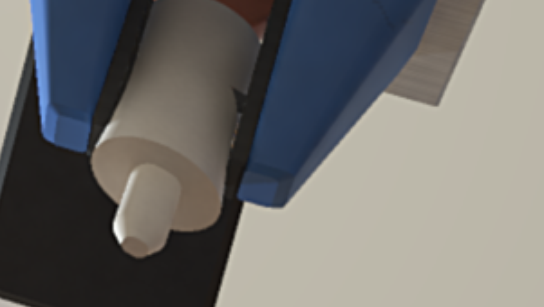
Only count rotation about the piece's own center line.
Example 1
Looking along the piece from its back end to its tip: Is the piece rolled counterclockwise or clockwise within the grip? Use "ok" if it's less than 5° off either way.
Counterclockwise

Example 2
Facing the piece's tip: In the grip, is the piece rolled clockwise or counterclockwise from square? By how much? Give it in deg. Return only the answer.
Clockwise, 17°

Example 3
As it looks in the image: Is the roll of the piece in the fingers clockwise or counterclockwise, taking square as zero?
Clockwise
